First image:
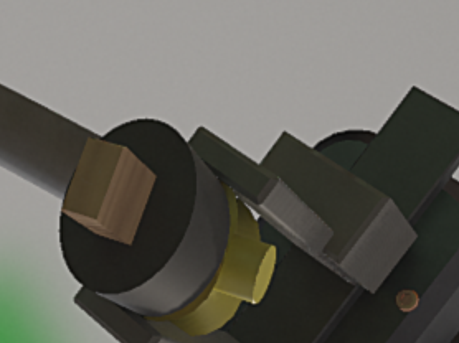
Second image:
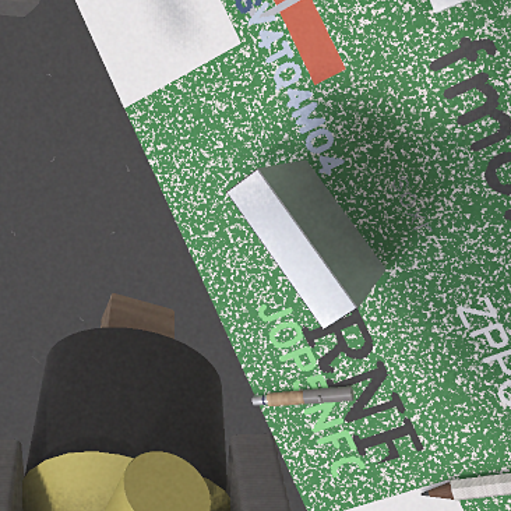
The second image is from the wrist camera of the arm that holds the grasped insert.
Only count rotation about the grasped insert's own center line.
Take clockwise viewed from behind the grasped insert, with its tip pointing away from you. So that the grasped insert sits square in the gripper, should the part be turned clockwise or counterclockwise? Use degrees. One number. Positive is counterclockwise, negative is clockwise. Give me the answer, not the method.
19
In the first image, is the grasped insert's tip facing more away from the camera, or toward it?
Toward
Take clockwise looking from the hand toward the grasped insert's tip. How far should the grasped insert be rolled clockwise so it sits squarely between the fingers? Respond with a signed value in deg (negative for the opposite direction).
-19
